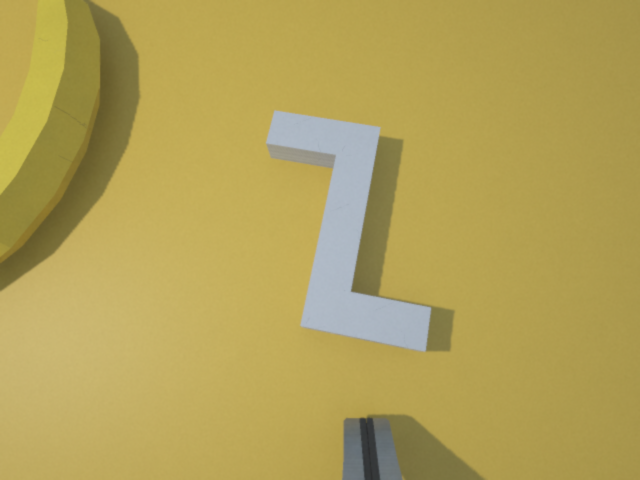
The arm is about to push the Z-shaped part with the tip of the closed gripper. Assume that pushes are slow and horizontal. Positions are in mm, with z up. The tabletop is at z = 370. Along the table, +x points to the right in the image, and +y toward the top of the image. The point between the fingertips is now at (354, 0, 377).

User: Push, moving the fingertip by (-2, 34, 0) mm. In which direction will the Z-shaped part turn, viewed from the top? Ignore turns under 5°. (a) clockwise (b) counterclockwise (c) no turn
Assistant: c

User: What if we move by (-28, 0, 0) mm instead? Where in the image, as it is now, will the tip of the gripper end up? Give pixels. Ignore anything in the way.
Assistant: (280, 421)

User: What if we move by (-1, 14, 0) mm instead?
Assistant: (362, 378)

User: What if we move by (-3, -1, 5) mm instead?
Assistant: (356, 429)
